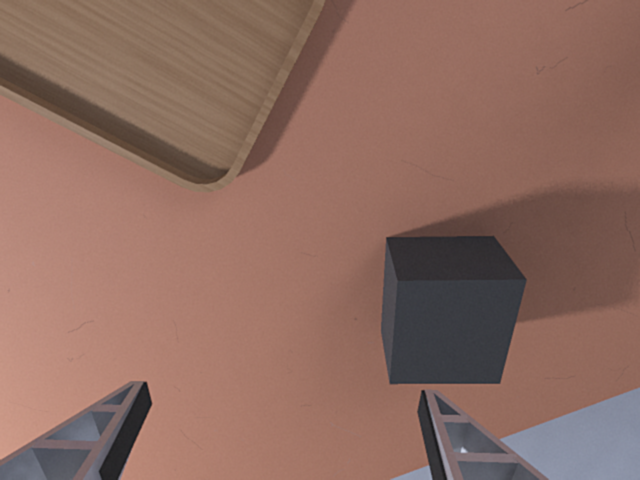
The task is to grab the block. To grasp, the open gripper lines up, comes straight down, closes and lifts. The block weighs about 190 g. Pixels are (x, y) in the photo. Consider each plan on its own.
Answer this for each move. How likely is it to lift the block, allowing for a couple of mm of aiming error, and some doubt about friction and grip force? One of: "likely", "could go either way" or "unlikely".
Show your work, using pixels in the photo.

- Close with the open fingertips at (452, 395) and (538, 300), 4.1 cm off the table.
Way in: clear.
The fingers overlap it by 0.5 cm from their tips.
They meet a corner or a slope.
That's too steep for friction to hold.
Answer: unlikely

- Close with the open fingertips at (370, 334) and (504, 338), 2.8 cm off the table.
Way in: clear.
The fingers overlap it by 1.8 cm from their tips.
Width at the pads: 6.3 cm
Once gripped, the pads press on it head-on.
Weight: about 190 g
Center of mass: (442, 309), 1.6 cm horizontally from the middle of where it's gripped
The pads can hold that.
Answer: likely

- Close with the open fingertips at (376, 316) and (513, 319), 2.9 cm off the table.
Way in: clear.
The fingers overlap it by 1.7 cm from their tips.
Width at the pads: 6.3 cm
Once gripped, the pads press on it head-on.
Weight: about 190 g
Center of mass: (442, 309), 0.2 cm horizontally from the middle of where it's gripped
The pads can hold that.
Answer: likely

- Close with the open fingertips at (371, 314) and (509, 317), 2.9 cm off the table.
Way in: clear.
The fingers overlap it by 1.7 cm from their tips.
Width at the pads: 6.3 cm
Once gripped, the pads press on it head-on.
Weight: about 190 g
Center of mass: (442, 309), 0.1 cm horizontally from the middle of where it's gripped
The pads can hold that.
Answer: likely

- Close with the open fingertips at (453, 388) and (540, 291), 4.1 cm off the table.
Way in: clear.
The fingers overlap it by 0.5 cm from their tips.
They meet a corner or a slope.
That's too steep for friction to hold.
Answer: unlikely

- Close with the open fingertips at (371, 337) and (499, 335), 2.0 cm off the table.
Way in: clear.
The fingers overlap it by 2.6 cm from their tips.
Width at the pads: 6.3 cm
Once gripped, the pads press on it head-on.
Weight: about 190 g
Center of mass: (442, 309), 2.4 cm horizontally from the middle of where it's gripped
The pads can hold that.
Answer: likely

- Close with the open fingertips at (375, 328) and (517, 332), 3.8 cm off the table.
Way in: clear.
The fingers overlap it by 0.8 cm from their tips.
Width at the pads: 6.3 cm
Once gripped, the pads press on it head-on.
Weight: about 190 g
Center of mass: (442, 309), 0.3 cm horizontally from the middle of where it's gripped
The pads can hold that.
Answer: likely

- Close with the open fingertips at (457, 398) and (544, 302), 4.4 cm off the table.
Way in: clear.
The fingers overlap it by 0.2 cm from their tips.
They meet a corner or a slope.
That's too steep for friction to hold.
Answer: unlikely
